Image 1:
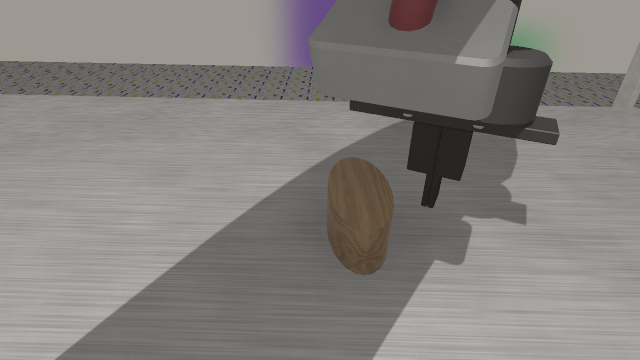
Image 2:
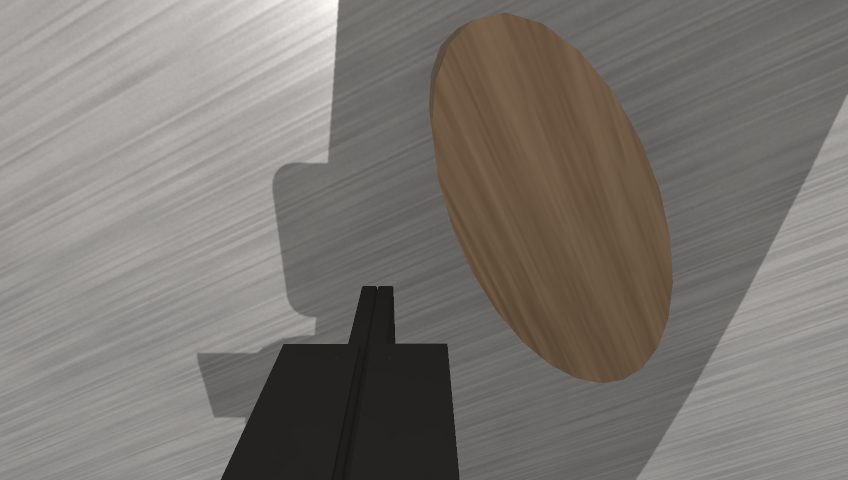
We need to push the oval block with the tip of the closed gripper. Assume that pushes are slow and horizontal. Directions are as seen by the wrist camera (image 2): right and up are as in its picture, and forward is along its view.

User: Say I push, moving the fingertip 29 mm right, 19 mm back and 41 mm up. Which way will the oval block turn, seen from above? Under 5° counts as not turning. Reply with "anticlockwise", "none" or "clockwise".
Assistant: clockwise

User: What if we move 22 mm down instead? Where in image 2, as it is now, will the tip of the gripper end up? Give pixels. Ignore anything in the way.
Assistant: (379, 406)

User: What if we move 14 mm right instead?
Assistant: (438, 316)
